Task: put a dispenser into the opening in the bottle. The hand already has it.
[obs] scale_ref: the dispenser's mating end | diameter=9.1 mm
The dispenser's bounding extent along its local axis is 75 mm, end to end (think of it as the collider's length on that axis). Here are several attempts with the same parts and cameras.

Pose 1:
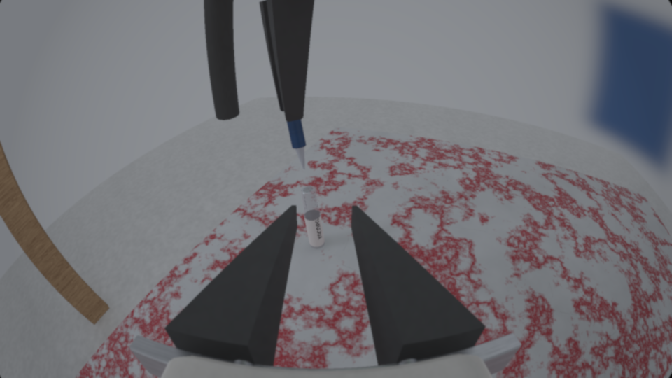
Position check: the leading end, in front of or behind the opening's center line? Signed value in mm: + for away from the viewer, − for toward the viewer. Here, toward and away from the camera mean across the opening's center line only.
3.9
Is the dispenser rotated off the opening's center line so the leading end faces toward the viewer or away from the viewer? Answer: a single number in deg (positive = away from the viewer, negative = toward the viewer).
-15
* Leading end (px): [304, 169]
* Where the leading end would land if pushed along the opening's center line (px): [307, 187]

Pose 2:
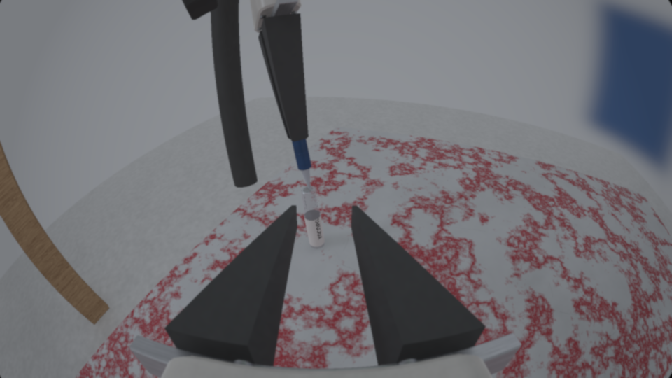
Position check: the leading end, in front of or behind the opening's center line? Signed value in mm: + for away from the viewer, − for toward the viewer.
-0.6
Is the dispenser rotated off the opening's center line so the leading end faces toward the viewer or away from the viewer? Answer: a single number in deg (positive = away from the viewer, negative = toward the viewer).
-10
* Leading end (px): [309, 188]
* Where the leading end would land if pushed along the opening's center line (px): [309, 189]

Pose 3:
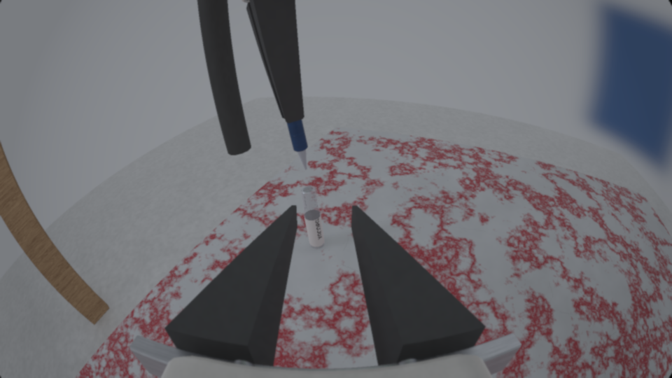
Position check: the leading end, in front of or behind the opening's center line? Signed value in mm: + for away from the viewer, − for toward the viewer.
1.3
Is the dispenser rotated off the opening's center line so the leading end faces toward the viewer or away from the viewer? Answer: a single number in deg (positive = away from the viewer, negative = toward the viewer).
0
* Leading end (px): [306, 169]
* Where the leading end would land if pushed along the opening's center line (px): [309, 188]

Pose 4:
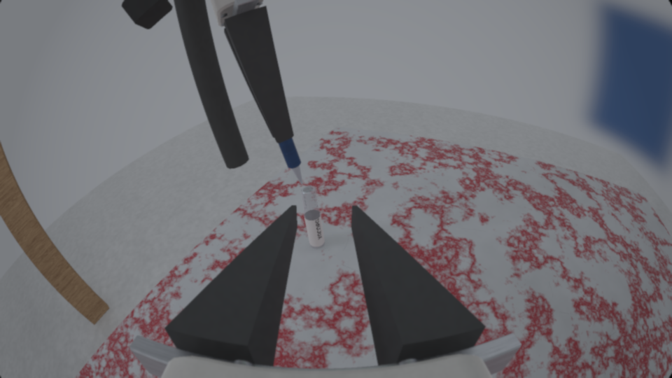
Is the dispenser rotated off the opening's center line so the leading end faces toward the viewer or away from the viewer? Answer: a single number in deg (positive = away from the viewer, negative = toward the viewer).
1
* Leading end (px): [301, 183]
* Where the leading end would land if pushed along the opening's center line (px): [303, 190]

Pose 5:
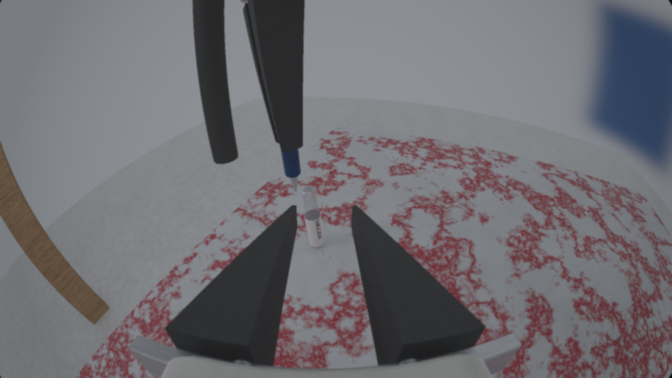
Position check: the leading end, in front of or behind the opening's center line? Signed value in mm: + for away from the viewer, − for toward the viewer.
-20.3
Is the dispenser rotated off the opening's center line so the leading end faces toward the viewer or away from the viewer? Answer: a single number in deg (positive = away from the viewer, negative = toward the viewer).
12
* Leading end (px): [295, 191]
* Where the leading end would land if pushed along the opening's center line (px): [298, 203]

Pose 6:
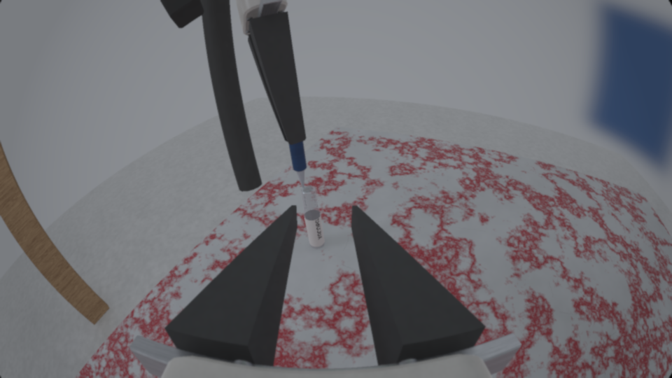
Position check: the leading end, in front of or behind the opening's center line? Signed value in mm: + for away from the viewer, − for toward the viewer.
5.1
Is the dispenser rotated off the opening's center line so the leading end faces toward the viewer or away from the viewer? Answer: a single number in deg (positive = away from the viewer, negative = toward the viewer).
1
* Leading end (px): [303, 187]
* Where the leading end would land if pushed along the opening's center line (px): [303, 187]
